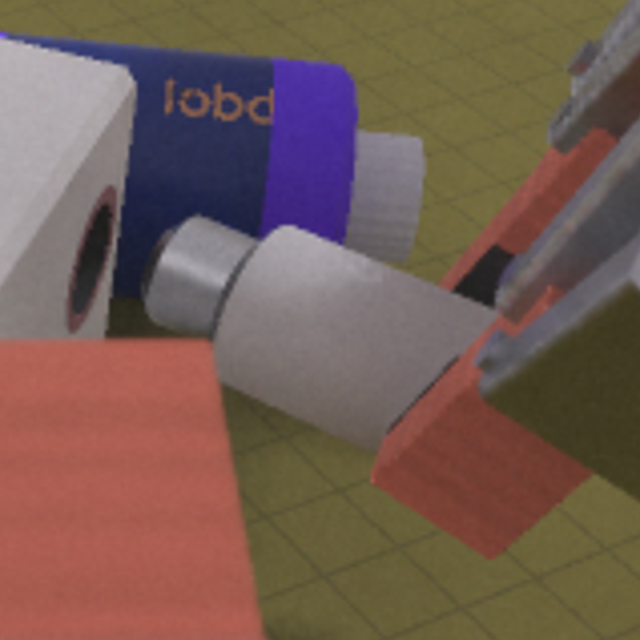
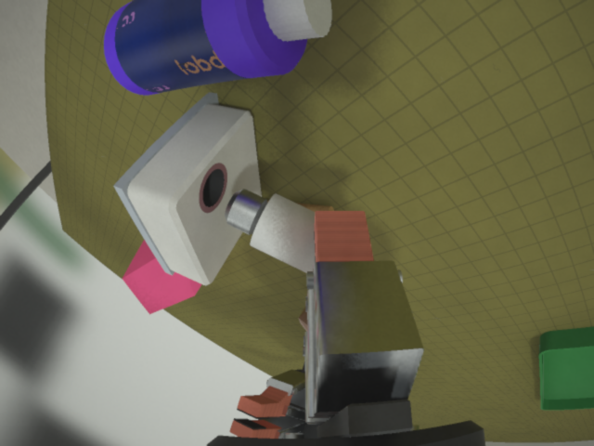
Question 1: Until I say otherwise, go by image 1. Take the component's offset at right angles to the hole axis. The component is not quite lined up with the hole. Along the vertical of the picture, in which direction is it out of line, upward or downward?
Upward

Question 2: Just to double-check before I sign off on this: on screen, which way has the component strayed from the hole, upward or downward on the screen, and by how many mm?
Upward, 2.0 mm

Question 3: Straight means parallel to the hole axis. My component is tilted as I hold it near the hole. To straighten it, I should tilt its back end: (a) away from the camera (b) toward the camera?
a

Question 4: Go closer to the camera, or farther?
Farther.

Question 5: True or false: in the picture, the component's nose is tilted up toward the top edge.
True

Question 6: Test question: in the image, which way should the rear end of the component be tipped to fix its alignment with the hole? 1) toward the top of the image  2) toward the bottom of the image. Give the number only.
1
